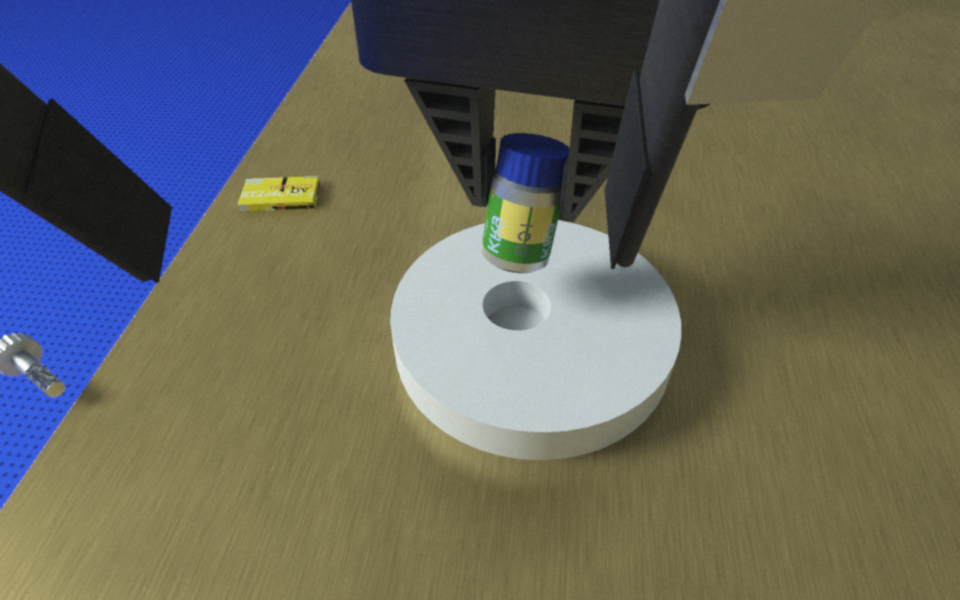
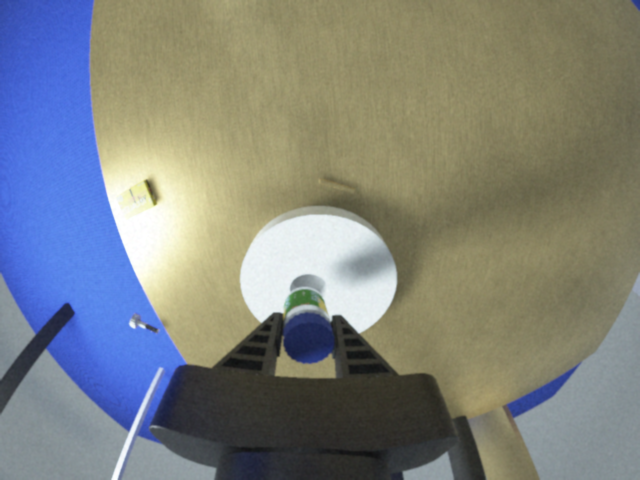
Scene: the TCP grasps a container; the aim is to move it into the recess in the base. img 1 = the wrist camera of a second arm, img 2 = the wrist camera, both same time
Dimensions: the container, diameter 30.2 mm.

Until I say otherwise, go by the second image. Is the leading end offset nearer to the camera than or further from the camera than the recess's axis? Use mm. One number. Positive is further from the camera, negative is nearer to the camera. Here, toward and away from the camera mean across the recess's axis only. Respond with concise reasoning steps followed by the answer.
The second image: leading end at (304, 304), recess at (308, 290)
The first image: leading end at (514, 258), recess at (516, 304)
Let g be the gap along the axis, d the offset away from the second image's camera, and s the offset to the right in the second image
s ≈ -2.9 mm
In the second image it looks 11.2 mm out along the axis: 0.6 g + 0.8 d + 0.01 s = 11.2
In the first image it looks 20.5 mm out along the axis: 0.69 g - 0.71 d - 0.16 s = 20.5
Solving: g = 24.5 mm, d = -4.4 mm
=> -4.4

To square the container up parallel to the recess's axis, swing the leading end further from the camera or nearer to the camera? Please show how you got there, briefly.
If it were straight, the container would be seen about 40° from end-on
It's seen about 26° from end-on
Its tail end leans 40 - 26 = 14° nearer to the camera, so its leading end points further from the camera
=> Nearer

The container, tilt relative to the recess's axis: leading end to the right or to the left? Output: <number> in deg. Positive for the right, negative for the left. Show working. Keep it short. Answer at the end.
Leading end at (304, 304)
50 mm back along its center line: (308, 342)
If it were straight, that would be at (301, 358)
The difference has a component of 6.8 px to the right
At about 1.76 px/mm, that's 6.8 / 1.76 = 3.9 mm
Its tail end leans asin(3.9 / 50) = 4° that way, so its leading end points to the left
=> -4

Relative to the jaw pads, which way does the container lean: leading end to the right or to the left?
Left

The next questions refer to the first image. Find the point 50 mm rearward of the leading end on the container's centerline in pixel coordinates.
(535, 149)

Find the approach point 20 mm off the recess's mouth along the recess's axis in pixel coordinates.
(517, 273)

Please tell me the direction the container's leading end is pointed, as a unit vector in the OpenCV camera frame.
[-0.14, 0.83, 0.54]

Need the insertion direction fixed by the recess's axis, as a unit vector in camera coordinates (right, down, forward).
[0.01, 0.70, 0.72]

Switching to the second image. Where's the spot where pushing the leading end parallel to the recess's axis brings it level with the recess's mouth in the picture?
(305, 285)

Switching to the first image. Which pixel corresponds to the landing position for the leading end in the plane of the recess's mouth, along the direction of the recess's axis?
(512, 297)

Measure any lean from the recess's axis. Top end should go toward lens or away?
toward

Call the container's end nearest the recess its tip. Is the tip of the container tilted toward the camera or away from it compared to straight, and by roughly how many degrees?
Toward the camera, 14°
